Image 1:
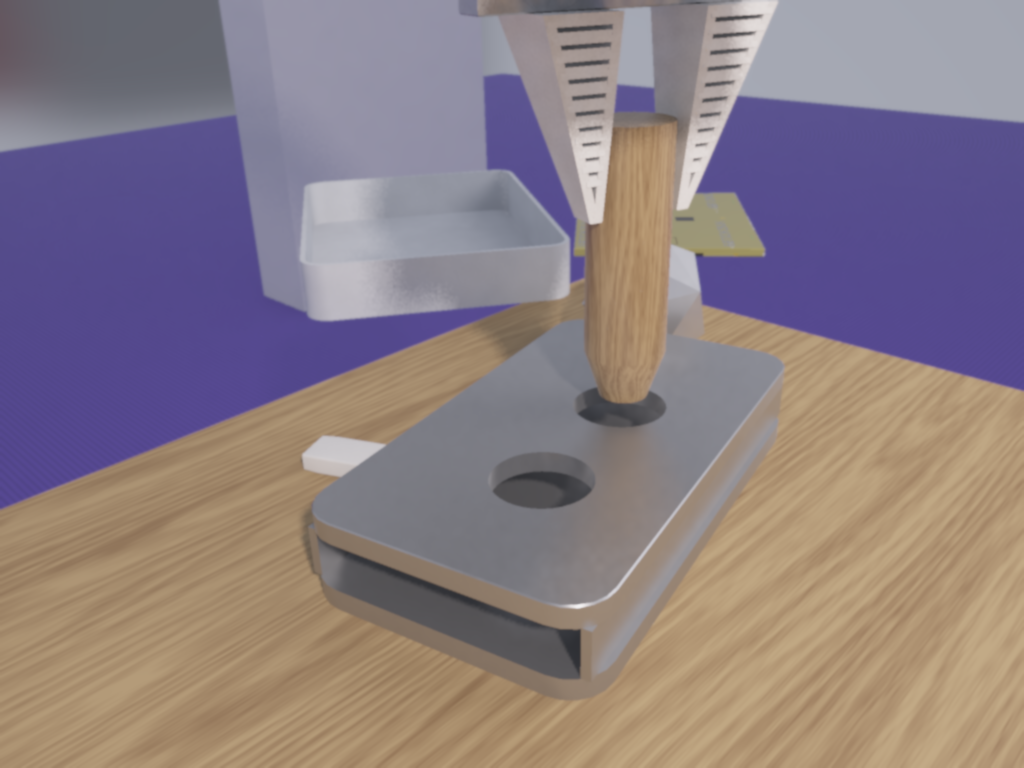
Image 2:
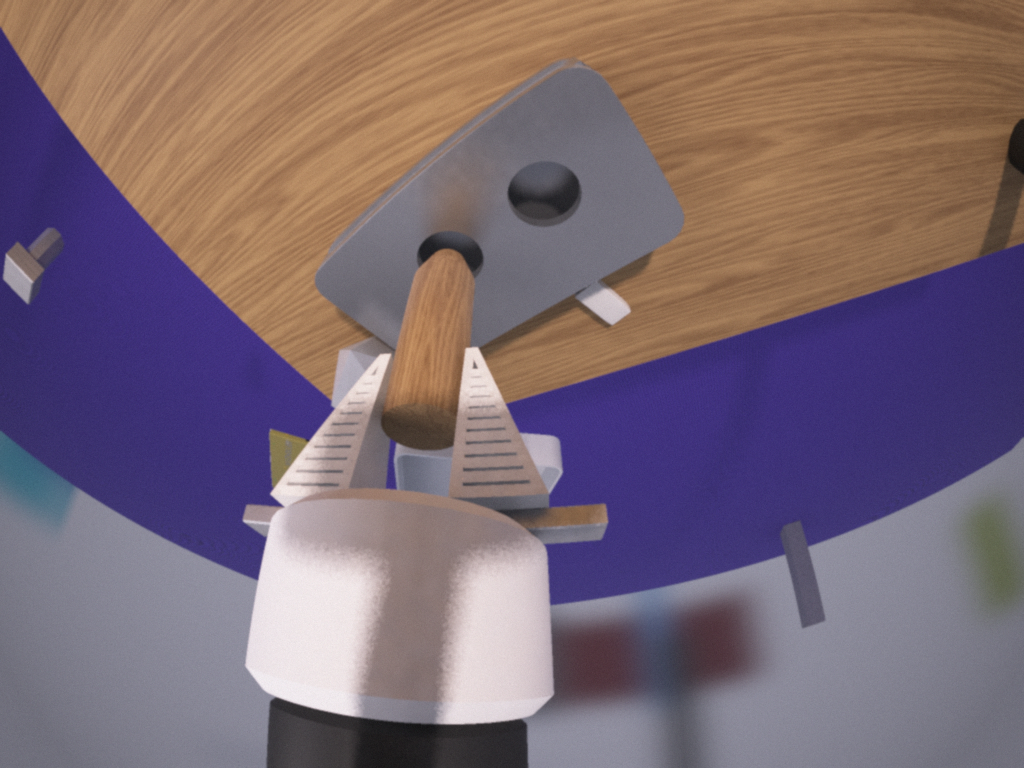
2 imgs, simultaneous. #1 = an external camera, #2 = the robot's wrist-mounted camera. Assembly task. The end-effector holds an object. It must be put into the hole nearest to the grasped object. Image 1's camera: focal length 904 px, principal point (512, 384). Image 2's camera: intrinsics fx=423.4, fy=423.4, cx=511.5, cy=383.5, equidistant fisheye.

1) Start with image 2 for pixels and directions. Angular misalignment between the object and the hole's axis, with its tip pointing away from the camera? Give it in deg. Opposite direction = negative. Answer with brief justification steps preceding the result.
If it were straight, the object would be seen about 35° from end-on
It's seen about 35° from end-on
Its tail end leans 35 - 35 = 0°
Answer: 0
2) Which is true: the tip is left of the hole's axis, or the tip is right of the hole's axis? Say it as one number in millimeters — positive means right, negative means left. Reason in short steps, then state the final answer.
Tip at (447, 263), hole at (450, 259)
Gap along the axis ≈ 5.5 mm
Pushed straight in, it lands at (448, 257)
Its miss has a component of 1.6 px left
Scale that way ≈ 2.1 px/mm
Offset = 1.6 / 2.1 = 0.8 mm
Answer: -0.8
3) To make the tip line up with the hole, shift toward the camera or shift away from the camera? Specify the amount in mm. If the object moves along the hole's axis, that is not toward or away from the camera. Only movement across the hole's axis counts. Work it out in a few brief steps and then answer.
Image 2: tip at (447, 263), hole at (450, 259)
Image 1: tip at (623, 392), hole at (619, 405)
Let g be the gap along the axis, d the offset away from image 2's camera, and s the offset to the right in image 2
s ≈ -0.8 mm
In image 2 it looks 1.9 mm out along the axis: 0.56 g + 0.83 d = 1.9
In image 1 it looks 4.4 mm out along the axis: 0.89 g + 0.44 d - 0.12 s = 4.4
Solving: g = 5.6 mm, d = -1.5 mm
Answer: 1.5 mm away
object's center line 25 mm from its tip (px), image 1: (625, 324)
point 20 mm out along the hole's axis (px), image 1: (620, 352)
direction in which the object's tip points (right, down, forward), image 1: [0.03, 0.90, 0.43]
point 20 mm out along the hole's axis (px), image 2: (445, 284)
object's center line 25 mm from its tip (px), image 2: (441, 296)
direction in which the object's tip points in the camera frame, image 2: [-0.02, -0.77, 0.64]
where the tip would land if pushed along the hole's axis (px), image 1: (622, 406)
